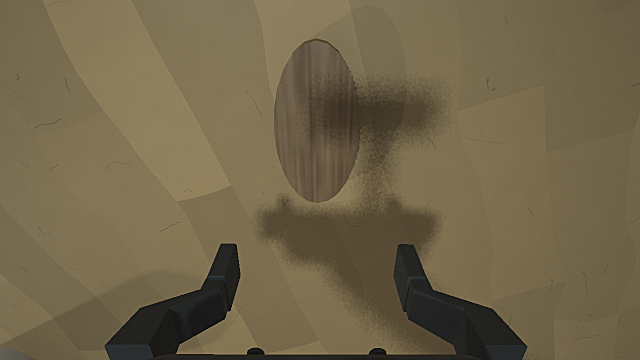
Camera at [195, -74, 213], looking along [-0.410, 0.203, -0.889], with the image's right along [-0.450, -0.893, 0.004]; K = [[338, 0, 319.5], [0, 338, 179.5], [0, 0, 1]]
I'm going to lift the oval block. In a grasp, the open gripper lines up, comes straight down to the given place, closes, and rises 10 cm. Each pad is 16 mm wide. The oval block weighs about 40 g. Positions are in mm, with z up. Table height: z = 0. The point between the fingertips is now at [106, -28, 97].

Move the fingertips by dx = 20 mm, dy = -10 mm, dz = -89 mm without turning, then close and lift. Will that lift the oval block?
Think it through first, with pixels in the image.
Open fingertips: [263, 140] and [370, 141]
Their height above the table: 8 mm
Way in: clear.
The fingers overlap it by 8 mm from their tips.
Width at the pads: 51 mm
Once gripped, the pads press on it head-on.
Weight: about 40 g
Center of mass: [317, 127], 9 mm horizontally from the middle of where it's gripped
The pads can hold that.
Answer: Yes.

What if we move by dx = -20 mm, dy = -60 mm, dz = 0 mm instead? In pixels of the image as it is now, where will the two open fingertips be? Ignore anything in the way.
[382, 243] and [542, 244]

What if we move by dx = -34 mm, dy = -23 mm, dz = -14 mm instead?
[320, 271] and [456, 272]
